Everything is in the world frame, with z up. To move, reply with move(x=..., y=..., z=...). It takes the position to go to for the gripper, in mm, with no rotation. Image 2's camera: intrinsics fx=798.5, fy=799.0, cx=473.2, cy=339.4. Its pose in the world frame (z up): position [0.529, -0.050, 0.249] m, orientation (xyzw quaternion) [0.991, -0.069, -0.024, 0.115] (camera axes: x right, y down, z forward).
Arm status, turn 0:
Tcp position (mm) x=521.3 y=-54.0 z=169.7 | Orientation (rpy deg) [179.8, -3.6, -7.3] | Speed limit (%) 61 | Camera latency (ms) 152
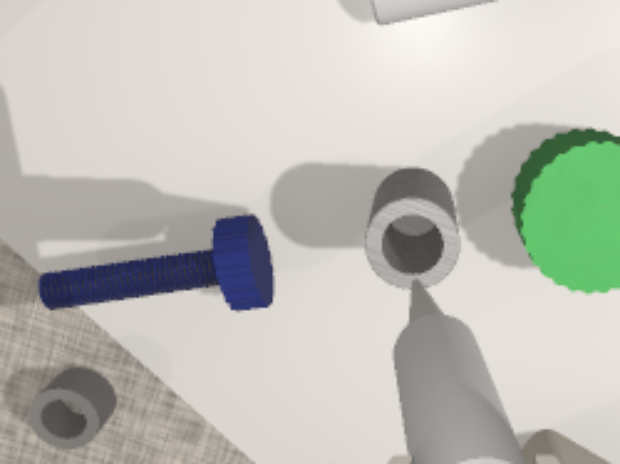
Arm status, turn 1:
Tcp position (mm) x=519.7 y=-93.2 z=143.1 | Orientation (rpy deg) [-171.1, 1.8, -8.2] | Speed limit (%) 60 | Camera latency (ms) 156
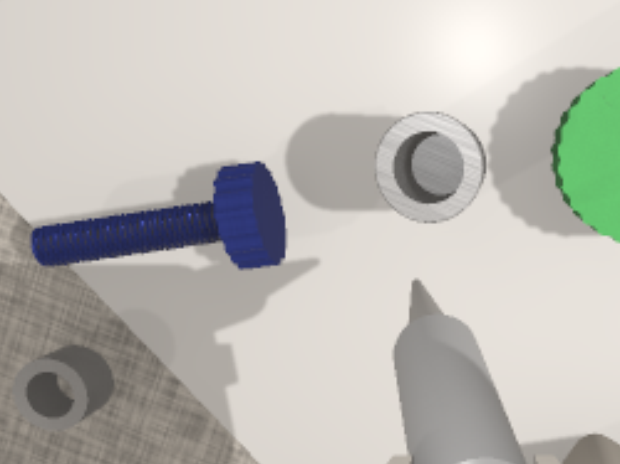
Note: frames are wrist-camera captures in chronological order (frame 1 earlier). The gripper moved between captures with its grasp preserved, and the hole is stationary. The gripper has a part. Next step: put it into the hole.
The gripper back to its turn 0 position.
move(x=521.3, y=-54.0, z=169.7)
